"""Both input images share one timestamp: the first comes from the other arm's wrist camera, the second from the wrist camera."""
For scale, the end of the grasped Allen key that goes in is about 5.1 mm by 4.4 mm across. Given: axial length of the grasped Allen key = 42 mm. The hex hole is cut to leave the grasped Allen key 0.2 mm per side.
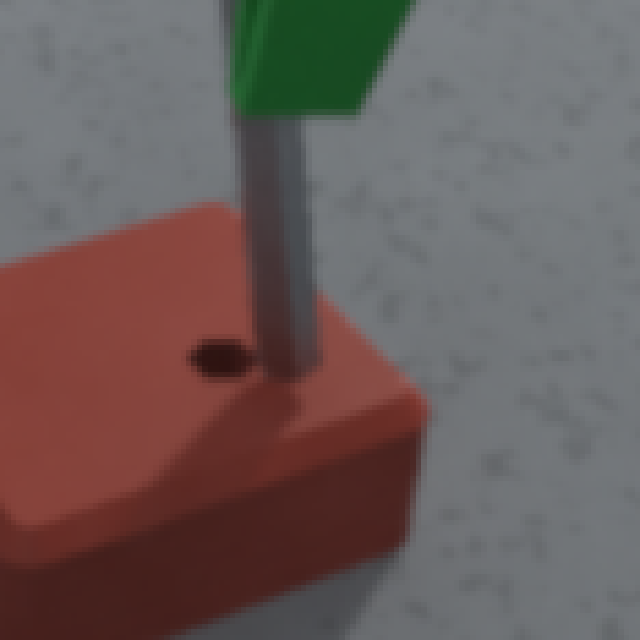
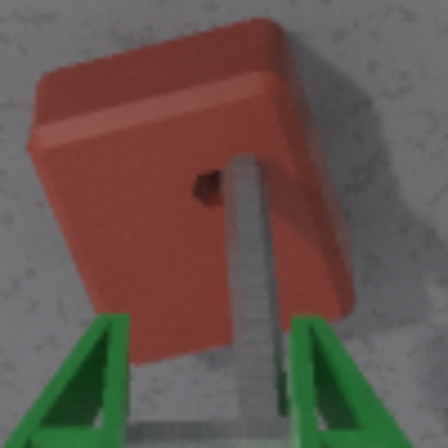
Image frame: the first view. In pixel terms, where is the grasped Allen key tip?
x=288, y=363

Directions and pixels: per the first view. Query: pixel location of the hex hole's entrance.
x=223, y=359

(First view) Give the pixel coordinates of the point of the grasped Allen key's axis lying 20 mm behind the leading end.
x=270, y=157

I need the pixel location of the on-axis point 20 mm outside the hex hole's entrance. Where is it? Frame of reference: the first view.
x=243, y=138

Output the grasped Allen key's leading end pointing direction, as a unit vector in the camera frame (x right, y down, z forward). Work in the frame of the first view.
[0.10, 0.71, 0.70]

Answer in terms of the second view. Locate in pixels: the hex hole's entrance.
x=214, y=189

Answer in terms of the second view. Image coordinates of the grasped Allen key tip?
x=243, y=168

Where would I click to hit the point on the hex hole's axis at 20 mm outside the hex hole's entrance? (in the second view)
x=213, y=293

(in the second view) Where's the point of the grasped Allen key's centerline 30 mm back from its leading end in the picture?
x=260, y=368

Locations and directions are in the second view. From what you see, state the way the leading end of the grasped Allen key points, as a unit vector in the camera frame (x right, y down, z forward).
[-0.05, -0.72, 0.69]

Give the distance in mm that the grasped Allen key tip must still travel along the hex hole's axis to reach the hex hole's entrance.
1.7 mm

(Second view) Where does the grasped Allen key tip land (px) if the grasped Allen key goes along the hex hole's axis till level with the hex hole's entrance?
x=243, y=159

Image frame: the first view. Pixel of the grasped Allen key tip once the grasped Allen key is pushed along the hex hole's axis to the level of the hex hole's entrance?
x=287, y=381

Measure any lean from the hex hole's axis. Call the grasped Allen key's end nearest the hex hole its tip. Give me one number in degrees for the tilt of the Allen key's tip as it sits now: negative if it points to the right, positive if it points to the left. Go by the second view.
+3.1°

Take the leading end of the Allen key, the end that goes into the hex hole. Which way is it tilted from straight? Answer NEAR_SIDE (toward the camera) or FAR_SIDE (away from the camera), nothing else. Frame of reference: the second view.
NEAR_SIDE

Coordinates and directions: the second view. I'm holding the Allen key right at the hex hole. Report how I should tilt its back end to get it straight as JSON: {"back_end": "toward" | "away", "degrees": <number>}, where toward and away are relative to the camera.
{"back_end": "toward", "degrees": 10.0}

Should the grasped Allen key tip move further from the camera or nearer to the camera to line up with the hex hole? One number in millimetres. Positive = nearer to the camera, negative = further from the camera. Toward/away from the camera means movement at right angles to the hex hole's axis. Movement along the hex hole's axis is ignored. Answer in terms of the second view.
-4.0

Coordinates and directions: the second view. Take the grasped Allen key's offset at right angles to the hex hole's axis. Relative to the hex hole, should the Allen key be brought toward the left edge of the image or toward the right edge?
It should be brought toward the left edge.

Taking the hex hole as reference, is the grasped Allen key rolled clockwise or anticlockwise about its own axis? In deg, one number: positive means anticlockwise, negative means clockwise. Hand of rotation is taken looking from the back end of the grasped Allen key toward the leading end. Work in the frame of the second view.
-16.9

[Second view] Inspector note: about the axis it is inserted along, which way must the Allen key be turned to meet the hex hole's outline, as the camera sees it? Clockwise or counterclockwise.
counterclockwise

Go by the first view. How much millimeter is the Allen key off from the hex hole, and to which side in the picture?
4.9 mm to the right

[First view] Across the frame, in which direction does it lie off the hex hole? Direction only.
right
